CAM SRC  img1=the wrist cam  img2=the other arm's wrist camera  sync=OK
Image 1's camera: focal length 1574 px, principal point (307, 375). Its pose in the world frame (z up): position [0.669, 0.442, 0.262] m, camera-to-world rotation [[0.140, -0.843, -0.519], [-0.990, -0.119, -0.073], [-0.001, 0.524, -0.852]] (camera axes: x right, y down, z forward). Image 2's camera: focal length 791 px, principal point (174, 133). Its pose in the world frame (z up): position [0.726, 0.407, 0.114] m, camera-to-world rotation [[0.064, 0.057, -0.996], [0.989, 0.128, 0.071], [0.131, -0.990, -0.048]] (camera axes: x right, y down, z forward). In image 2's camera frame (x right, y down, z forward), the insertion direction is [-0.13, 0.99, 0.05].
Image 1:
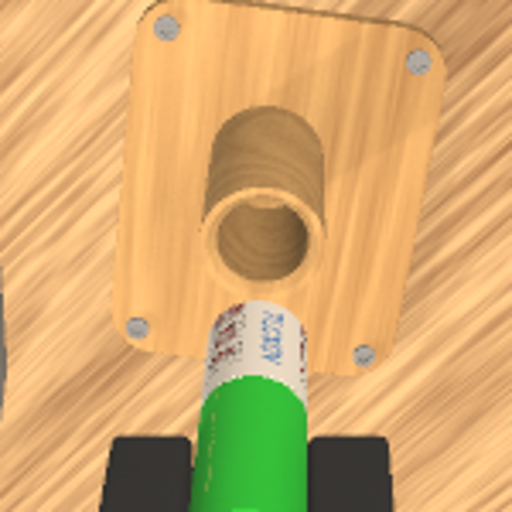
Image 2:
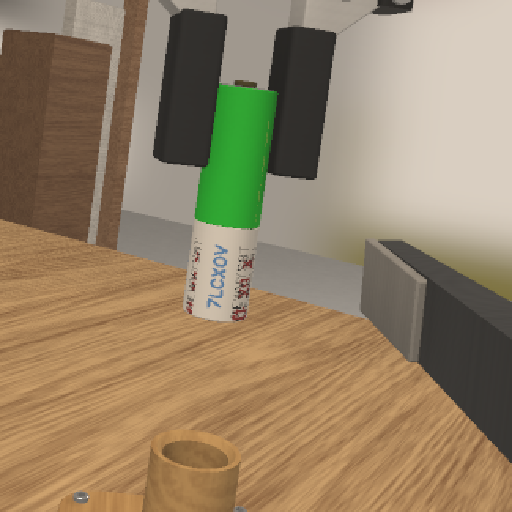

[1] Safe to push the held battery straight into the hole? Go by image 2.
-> Yes. It's lined up and straight, so push it straight in.
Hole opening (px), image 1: (262, 245)
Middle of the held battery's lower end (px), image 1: (257, 343)
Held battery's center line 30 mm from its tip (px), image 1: (251, 463)
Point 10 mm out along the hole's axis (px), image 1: (260, 274)
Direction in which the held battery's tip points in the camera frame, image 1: [0.00, -0.52, 0.85]
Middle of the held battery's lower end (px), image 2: (214, 313)
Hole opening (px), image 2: (196, 449)
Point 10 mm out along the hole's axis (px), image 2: (202, 405)
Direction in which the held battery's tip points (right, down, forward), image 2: [-0.13, 0.99, 0.05]
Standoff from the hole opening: 31 mm
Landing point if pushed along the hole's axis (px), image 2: (195, 449)
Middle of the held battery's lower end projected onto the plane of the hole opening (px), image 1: (263, 245)
